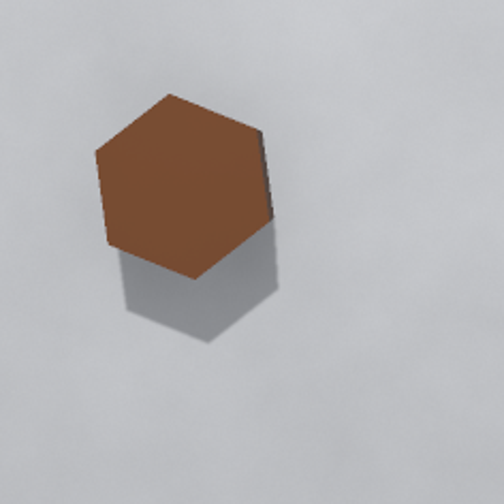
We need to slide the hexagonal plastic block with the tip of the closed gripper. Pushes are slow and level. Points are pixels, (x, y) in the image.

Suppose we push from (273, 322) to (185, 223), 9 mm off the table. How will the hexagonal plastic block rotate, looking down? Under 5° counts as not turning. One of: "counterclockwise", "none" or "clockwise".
clockwise
